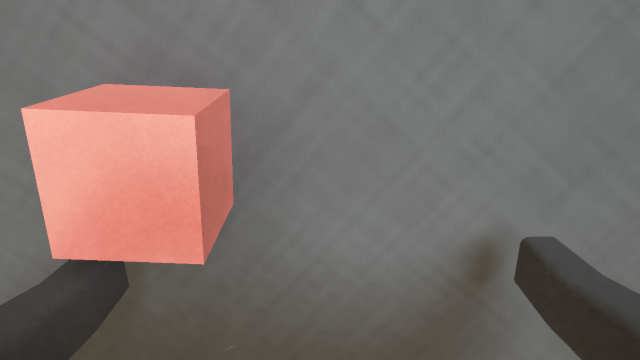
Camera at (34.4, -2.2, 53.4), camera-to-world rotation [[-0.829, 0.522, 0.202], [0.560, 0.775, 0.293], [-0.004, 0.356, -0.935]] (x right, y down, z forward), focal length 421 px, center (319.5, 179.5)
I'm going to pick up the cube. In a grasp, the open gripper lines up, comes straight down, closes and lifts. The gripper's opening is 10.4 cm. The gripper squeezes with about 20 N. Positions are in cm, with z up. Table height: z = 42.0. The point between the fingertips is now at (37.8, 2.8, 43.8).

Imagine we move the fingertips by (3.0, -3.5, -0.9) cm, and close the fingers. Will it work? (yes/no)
yes

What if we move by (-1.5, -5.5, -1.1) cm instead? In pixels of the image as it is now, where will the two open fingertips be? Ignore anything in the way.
(33, 55) and (457, 46)
